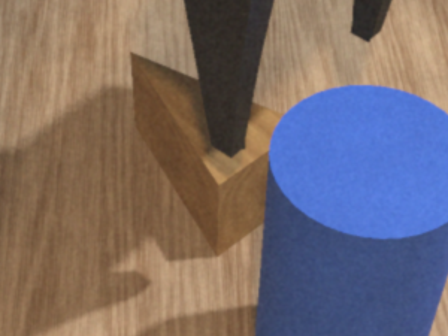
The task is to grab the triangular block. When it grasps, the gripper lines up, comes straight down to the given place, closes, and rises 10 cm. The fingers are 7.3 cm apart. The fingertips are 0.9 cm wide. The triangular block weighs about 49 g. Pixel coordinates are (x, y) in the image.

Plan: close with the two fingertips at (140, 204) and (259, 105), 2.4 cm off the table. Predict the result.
It's held firmly, and lifts cleanly.
